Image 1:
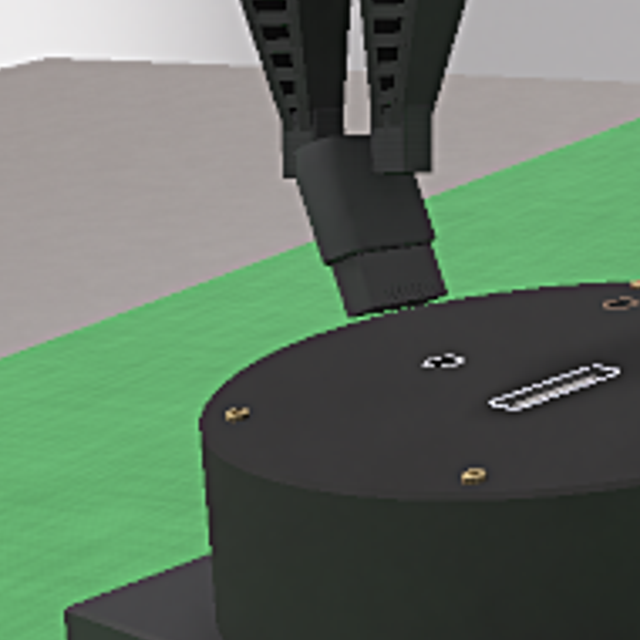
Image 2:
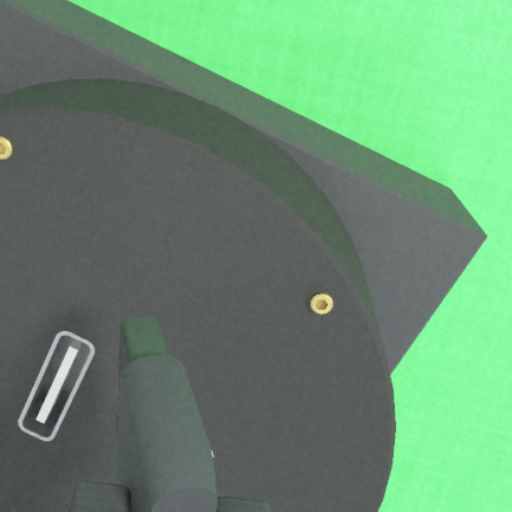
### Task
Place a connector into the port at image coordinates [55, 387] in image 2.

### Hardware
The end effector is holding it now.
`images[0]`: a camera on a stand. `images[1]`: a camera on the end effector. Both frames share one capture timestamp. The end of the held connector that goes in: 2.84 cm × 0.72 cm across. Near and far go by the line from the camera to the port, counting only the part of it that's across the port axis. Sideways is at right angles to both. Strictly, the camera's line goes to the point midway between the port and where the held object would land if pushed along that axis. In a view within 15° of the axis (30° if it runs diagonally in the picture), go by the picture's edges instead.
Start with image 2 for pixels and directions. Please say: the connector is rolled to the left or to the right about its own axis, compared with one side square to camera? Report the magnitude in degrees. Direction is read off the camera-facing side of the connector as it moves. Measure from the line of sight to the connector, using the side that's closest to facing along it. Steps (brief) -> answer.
Across its leading end, its midline runs from [117, 379] to [156, 375]
Square to the camera, that would run from [118, 382] to [156, 372]
So it's rolled about 12° to the right
So: 12 degrees right

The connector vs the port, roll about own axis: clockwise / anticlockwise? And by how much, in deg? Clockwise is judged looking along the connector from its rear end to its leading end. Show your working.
Across its leading end, its midline runs from [117, 379] to [156, 375]
Matched to the port, that would run from [119, 374] to [154, 380]
So it's rolled about 21° anticlockwise
So: 21 degrees anticlockwise

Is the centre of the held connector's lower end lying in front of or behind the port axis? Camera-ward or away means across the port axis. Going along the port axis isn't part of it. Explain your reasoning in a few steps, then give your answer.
Image 2: leading end at [137, 377], port at [55, 387]
Image 1: leading end at [399, 306], port at [556, 387]
Let g be the gap along the axis, d the offset away from image 2's camera, and s the offset to the right in image 2
s ≈ 14.2 mm
In image 2 it looks -8.6 mm out along the axis: 0.62 g + 0.78 d - 0.06 s = -8.6
In image 1 it looks 19.2 mm out along the axis: 0.96 g + 0.19 d + 0.22 s = 19.2
Solving: g = 22.2 mm, d = -27.6 mm
So: In front

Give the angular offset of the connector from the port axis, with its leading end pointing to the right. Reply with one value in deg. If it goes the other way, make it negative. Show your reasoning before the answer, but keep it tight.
Leading end at [137, 377]
20 mm back along its center line: [157, 463]
If it were straight, that would be at [111, 446]
The difference has a component of 50.8 px to the right
At about 6.26 px/mm, that's 50.8 / 6.26 = 8.1 mm
Its rear end leans asin(8.1 / 20) = 24° that way, so its leading end points to the left
So: -24

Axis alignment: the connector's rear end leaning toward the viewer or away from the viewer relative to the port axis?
Away

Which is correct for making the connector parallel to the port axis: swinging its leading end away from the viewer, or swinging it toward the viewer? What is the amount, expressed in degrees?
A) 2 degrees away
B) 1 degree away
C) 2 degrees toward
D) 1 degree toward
A

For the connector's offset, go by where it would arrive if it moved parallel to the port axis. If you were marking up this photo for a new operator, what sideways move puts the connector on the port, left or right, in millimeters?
Left, 14.2 mm

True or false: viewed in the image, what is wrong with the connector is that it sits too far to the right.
True

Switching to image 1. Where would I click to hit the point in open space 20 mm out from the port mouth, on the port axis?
[550, 295]

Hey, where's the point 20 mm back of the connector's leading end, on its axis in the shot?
[369, 214]

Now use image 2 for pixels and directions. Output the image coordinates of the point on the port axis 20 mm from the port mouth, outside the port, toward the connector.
[24, 442]

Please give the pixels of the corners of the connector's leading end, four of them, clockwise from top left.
[120, 318], [160, 315], [152, 429], [115, 433]

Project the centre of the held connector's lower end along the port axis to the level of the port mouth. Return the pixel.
[158, 320]

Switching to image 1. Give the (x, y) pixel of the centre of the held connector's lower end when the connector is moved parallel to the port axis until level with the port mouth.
[407, 412]

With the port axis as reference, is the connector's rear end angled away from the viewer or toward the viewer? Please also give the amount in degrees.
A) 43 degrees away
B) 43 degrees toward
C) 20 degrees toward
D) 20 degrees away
D

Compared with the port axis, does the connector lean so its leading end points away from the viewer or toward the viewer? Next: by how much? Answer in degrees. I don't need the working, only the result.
20 degrees toward
